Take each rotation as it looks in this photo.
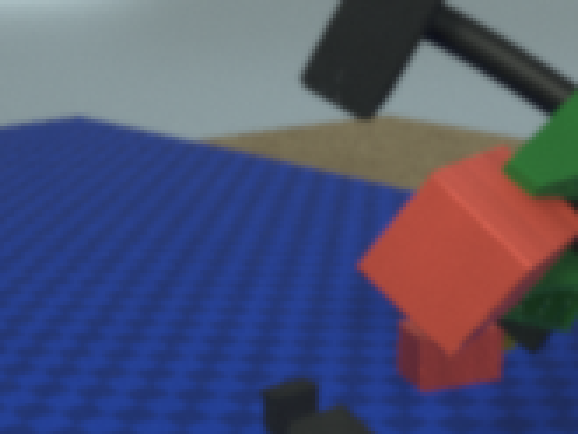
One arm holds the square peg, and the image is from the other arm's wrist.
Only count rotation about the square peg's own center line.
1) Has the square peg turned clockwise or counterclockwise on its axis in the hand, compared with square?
Clockwise
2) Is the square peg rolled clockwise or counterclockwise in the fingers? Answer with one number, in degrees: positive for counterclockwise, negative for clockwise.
-7
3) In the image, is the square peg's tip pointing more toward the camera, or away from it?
Toward
